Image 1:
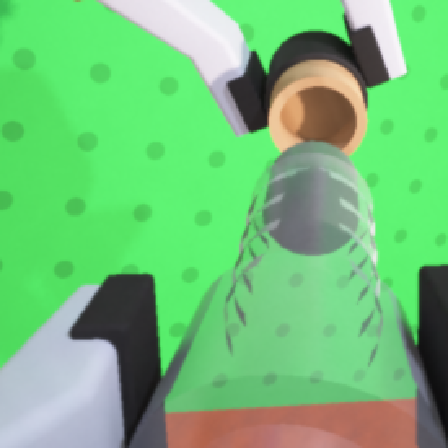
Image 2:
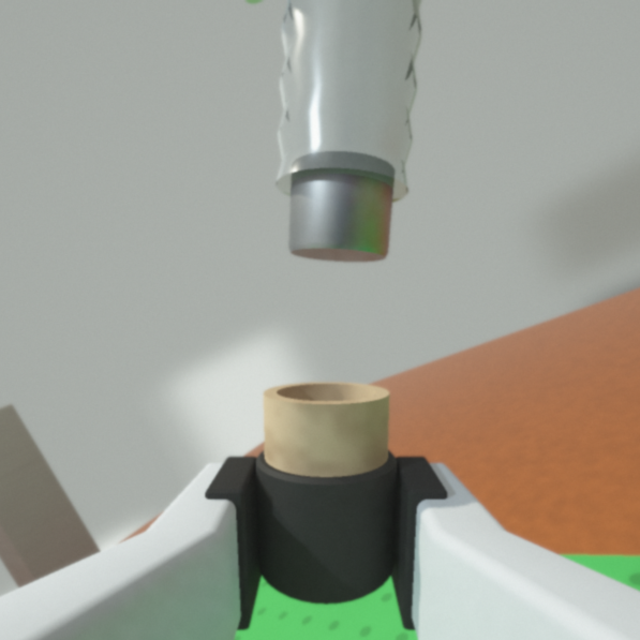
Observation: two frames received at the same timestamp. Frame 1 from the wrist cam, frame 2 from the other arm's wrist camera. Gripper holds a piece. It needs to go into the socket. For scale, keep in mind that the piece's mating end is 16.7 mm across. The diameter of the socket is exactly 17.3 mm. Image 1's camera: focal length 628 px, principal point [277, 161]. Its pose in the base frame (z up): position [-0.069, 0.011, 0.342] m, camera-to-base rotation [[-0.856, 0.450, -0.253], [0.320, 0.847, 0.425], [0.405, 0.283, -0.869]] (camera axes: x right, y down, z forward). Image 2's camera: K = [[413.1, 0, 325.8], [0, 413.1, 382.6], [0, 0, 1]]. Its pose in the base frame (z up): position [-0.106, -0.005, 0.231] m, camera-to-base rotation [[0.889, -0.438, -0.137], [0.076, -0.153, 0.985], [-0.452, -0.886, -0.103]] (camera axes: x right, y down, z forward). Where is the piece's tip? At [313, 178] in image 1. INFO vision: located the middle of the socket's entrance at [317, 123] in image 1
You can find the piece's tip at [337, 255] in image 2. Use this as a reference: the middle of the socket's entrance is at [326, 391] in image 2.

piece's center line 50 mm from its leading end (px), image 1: [298, 379]
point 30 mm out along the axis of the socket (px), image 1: [322, 190]
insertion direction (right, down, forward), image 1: [0.03, -0.46, 0.89]
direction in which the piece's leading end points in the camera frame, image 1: [0.09, -0.46, 0.88]
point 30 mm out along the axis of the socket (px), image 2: [326, 210]
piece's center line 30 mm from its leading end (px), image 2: [350, 55]
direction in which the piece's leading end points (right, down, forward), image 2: [-0.06, 0.98, 0.17]
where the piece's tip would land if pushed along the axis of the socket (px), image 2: [337, 390]
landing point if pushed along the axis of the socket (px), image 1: [311, 129]

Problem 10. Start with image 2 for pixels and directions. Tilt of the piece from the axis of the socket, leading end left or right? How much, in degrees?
left, 3°

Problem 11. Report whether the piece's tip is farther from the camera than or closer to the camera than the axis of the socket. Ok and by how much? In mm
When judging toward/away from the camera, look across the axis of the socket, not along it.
farther, 0.9 mm

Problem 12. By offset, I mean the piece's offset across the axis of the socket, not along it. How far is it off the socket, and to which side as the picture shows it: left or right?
1.9 mm to the right

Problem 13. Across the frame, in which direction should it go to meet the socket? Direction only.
left
